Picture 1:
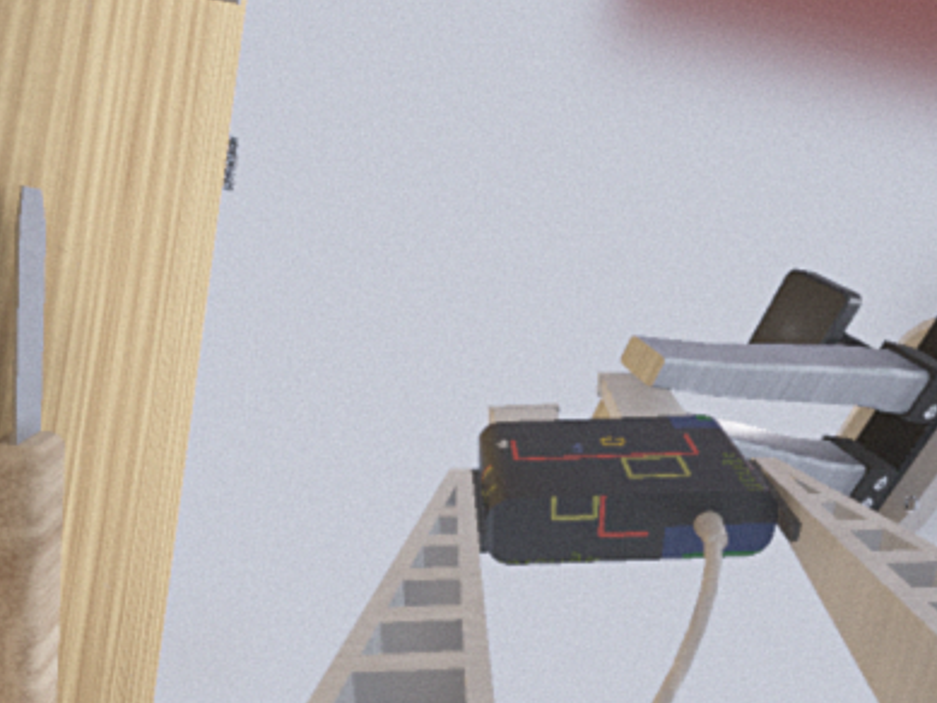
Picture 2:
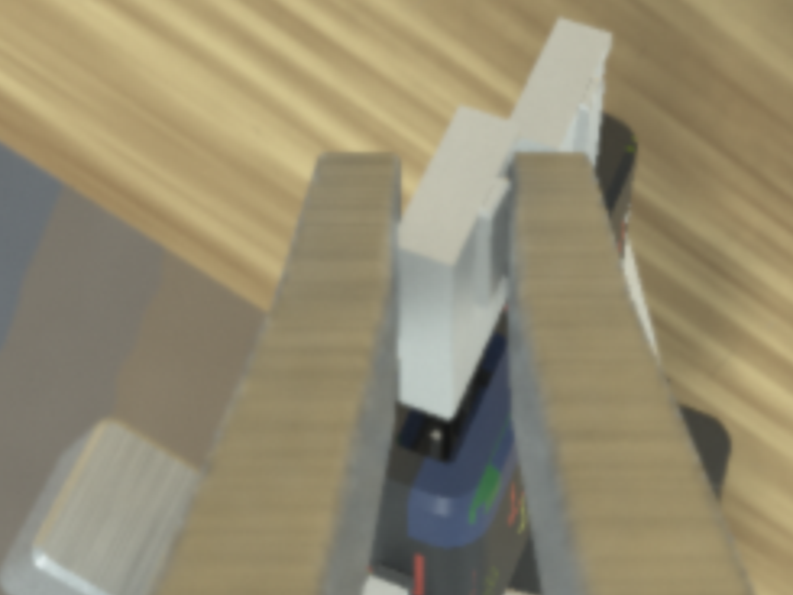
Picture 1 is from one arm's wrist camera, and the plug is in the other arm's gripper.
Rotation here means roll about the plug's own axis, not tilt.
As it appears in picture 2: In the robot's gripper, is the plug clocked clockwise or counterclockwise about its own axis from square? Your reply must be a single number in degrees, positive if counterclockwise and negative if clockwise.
-22
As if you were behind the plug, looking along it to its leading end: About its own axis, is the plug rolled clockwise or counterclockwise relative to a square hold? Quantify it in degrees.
clockwise, 22°
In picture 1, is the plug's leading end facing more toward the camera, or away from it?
toward
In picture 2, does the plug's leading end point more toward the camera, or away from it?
away
